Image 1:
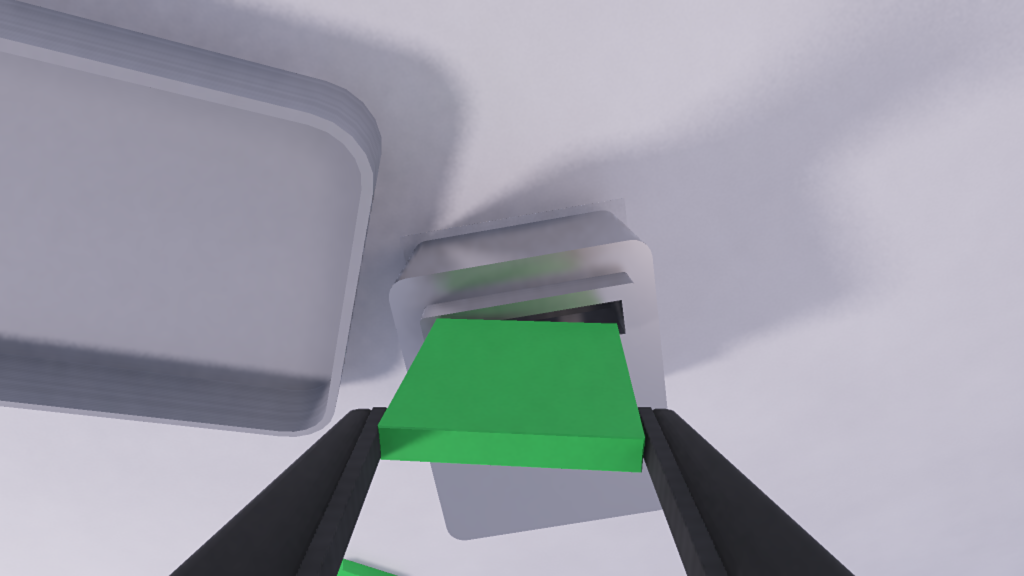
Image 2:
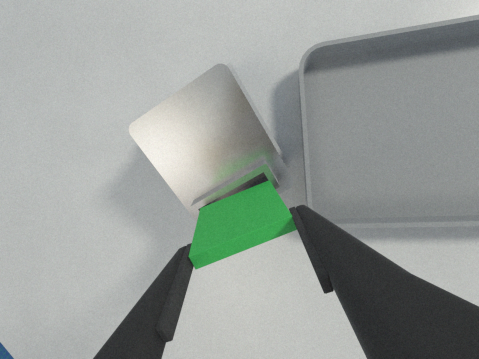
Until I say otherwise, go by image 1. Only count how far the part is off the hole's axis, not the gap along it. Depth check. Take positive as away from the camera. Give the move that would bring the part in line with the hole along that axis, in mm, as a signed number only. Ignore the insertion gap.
+0.8
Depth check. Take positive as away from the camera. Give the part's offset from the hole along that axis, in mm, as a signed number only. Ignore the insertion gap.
-0.8
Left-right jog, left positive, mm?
-1.3 mm
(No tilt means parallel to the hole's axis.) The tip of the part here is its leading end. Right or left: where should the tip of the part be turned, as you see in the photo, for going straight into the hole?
left
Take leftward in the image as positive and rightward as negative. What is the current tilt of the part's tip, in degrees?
-6°
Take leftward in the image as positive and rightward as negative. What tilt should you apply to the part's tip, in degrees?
6°
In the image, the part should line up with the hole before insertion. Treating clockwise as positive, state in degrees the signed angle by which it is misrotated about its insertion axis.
+10°
